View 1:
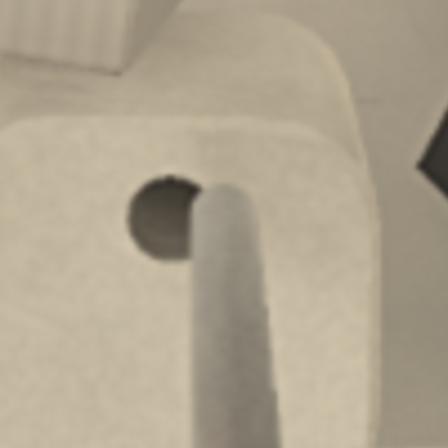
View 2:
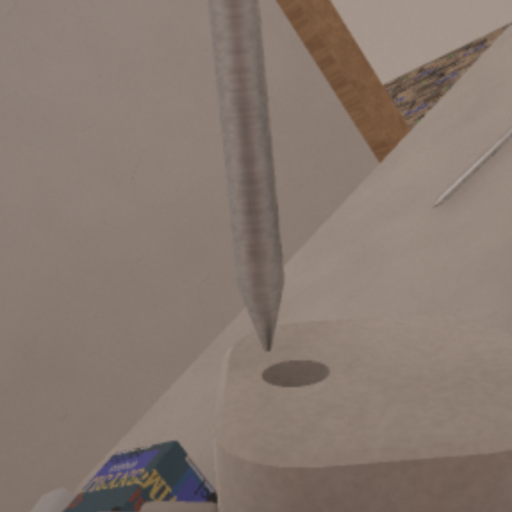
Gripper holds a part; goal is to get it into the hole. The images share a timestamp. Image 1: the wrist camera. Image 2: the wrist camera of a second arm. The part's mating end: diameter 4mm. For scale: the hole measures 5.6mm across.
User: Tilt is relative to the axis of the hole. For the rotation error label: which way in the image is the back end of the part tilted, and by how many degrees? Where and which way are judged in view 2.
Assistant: Left, 2°

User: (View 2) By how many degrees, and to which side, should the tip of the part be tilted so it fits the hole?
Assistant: 2° to the left

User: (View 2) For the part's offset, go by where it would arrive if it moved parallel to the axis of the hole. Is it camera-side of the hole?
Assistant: No.

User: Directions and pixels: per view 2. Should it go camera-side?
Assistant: Yes.

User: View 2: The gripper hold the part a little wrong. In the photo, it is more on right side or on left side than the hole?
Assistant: Left side

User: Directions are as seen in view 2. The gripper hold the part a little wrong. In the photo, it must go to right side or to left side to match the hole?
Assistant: Right side
